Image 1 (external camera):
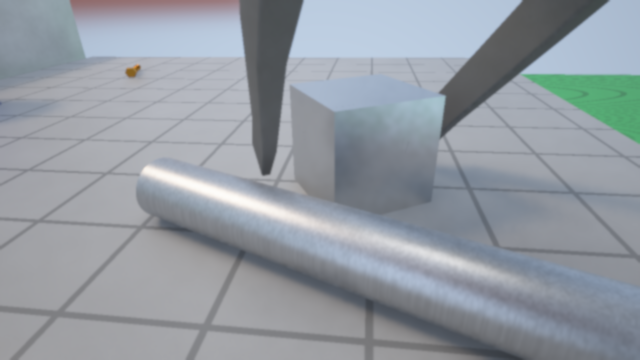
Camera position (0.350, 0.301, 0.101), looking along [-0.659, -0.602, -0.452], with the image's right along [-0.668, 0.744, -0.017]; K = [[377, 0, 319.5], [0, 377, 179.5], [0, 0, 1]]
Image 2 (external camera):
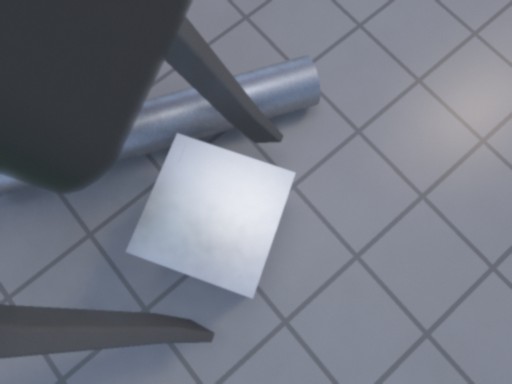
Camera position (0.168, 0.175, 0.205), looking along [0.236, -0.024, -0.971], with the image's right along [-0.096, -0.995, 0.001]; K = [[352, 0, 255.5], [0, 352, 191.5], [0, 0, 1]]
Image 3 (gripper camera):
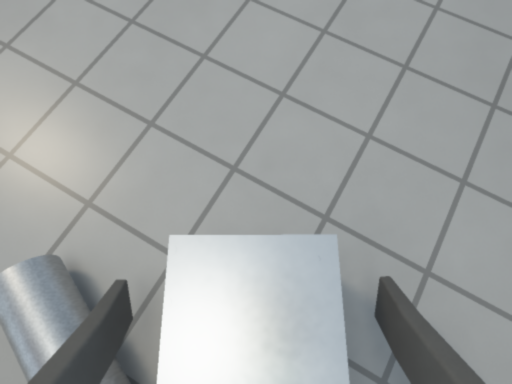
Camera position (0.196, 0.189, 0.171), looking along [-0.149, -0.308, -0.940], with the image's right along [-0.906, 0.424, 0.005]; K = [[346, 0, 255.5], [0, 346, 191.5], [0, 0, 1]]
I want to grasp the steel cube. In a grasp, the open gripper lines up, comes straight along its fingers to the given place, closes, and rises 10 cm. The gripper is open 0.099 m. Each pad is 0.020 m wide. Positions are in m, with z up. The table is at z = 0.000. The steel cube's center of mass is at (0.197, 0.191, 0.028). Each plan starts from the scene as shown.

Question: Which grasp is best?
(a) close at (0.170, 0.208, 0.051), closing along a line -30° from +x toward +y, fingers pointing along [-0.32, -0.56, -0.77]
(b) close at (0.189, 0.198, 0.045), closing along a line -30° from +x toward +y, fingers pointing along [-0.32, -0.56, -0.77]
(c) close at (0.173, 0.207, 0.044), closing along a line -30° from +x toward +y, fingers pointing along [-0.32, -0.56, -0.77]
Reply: (b)
